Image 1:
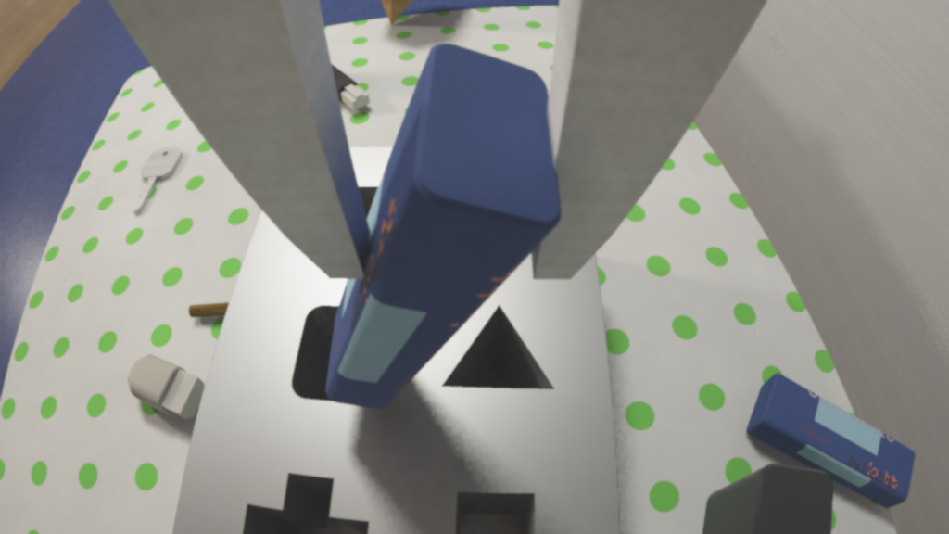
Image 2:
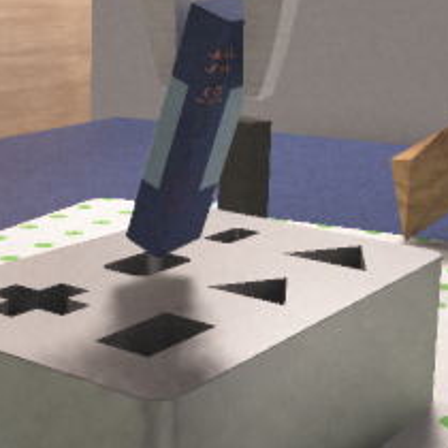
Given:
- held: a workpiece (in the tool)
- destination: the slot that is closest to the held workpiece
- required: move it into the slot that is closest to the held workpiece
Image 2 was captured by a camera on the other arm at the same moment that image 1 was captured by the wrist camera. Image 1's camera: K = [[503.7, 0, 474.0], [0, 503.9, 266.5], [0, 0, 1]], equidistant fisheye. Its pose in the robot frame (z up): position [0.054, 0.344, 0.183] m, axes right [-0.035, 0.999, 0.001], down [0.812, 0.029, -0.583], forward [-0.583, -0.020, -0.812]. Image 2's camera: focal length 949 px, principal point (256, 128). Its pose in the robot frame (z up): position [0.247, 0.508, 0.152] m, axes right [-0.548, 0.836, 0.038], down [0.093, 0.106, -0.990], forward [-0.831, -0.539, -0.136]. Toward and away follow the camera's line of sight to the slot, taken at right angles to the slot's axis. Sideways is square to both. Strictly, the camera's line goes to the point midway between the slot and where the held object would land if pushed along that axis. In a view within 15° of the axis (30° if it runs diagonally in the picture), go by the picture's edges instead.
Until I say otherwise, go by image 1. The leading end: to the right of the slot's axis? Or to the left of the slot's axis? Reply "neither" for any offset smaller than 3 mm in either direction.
right

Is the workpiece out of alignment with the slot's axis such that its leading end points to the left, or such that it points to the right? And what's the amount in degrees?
left, 15°

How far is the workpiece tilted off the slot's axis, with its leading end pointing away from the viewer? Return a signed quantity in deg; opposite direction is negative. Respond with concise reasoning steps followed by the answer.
Leading end at (361, 356)
50 mm back along its center line: (412, 262)
If it were straight, that would be at (307, 225)
The difference has a component of 63.9 px toward the viewer
At about 4.71 px/mm, that's 63.9 / 4.71 = 13.6 mm
Its back end leans asin(13.6 / 50) = 16° that way, so its leading end points away from the viewer
Final answer: 16

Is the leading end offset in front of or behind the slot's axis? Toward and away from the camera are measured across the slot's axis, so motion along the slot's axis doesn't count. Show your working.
Image 1: leading end at (361, 356), slot at (331, 351)
Image 2: leading end at (163, 236), slot at (147, 263)
Let g be the gap along the axis, d the offset away from image 1's camera, and s the offset to the right in image 1
s ≈ 6.6 mm
In image 1 it looks -4.8 mm out along the axis: 0.5 g + 0.86 d - 0.04 s = -4.8
In image 2 it looks 8.7 mm out along the axis: 0.96 g + 0.27 d - 0.03 s = 8.7
Solving: g = 12.9 mm, d = -12.7 mm
Final answer: in front
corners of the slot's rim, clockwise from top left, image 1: (308, 304), (373, 307), (359, 403), (287, 397)
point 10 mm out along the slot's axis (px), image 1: (322, 334)
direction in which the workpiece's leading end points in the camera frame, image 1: [-0.36, 0.46, 0.81]
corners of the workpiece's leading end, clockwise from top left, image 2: (124, 236), (169, 216), (201, 237), (157, 259)
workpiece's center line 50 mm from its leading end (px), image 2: (203, 105)
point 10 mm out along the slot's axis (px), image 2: (148, 235)
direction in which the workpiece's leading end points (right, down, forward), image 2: [-0.29, 0.87, 0.39]
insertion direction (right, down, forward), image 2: [-0.04, 0.99, 0.14]
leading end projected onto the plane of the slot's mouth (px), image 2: (162, 274)
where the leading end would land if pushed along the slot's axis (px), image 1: (371, 377)

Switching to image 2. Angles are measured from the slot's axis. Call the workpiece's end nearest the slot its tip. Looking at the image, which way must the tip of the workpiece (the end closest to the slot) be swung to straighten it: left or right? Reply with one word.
right

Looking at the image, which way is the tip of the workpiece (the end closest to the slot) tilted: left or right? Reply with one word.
left
